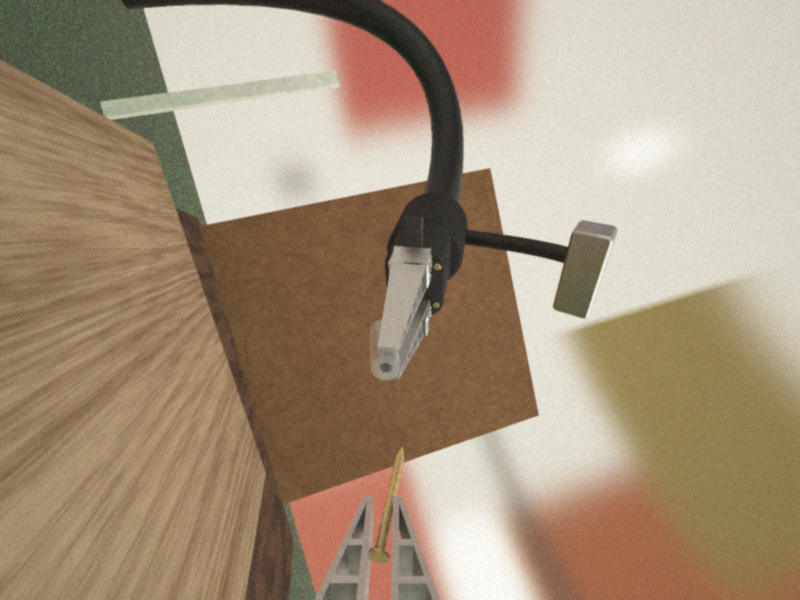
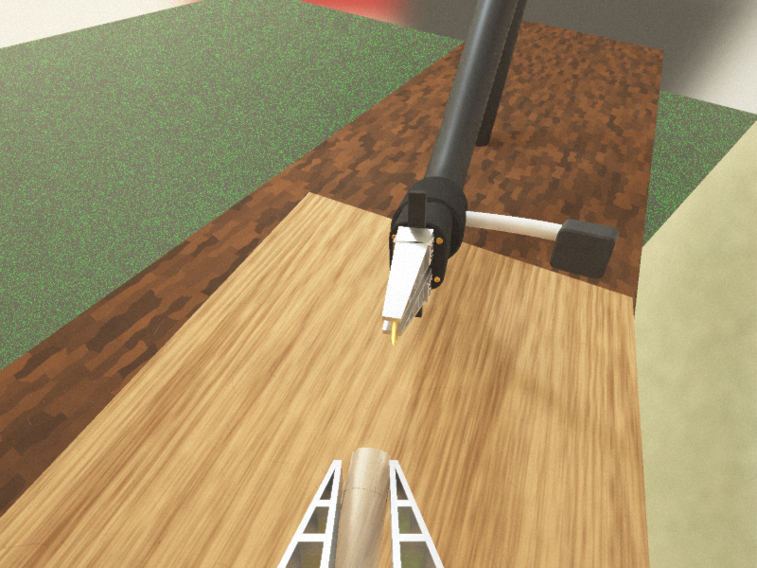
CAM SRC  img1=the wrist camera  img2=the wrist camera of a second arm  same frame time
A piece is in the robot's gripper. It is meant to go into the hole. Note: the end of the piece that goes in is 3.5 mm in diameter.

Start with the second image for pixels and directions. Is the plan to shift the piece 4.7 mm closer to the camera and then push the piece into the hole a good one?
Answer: No. That move goes the wrong way. Swing the piece's rear end 3° right and 16° closer to the camera, pivoting on its tip. Shift the piece 4.7 mm farther from the camera. Then guide it straight in.
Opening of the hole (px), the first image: (385, 368)
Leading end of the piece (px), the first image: (402, 447)
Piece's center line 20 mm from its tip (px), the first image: (392, 492)
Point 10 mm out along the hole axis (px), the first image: (386, 379)
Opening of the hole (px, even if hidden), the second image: (372, 457)
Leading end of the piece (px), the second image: (393, 345)
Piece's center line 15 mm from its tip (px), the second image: (394, 331)
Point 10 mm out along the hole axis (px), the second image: (376, 434)
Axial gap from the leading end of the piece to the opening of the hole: 57.0 mm
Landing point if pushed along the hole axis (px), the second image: (375, 452)
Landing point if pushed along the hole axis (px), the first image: (393, 365)
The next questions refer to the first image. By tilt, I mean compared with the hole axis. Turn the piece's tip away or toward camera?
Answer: away
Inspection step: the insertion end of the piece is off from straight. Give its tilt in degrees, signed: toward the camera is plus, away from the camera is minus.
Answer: 4°
